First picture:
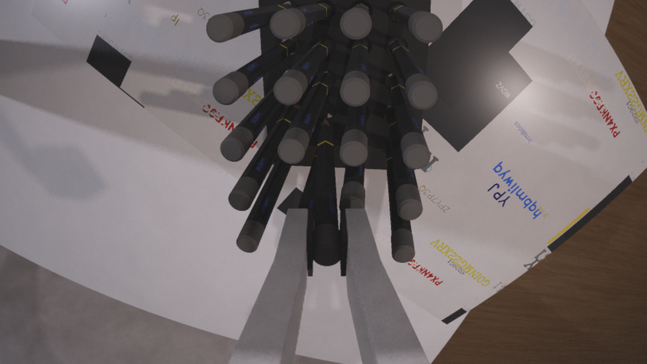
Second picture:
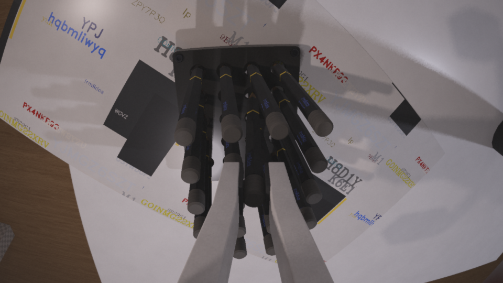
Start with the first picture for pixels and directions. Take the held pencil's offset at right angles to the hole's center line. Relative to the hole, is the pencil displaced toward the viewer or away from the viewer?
Away from the viewer

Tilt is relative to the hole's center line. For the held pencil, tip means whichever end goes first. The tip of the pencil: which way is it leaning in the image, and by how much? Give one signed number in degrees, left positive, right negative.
6.3°

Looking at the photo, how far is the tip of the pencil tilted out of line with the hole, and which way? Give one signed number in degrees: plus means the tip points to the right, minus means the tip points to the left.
-6.3°

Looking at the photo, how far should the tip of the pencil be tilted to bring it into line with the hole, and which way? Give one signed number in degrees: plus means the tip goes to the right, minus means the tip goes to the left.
6.3°
